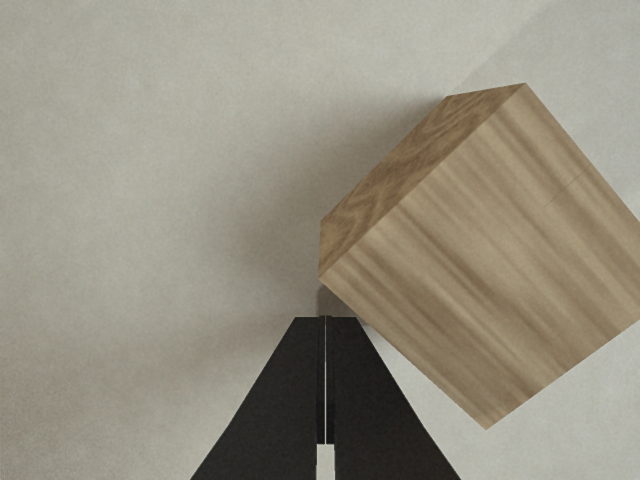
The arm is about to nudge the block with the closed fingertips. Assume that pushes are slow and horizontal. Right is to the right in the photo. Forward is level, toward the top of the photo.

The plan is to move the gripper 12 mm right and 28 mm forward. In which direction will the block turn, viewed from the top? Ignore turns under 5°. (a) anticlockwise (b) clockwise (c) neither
b
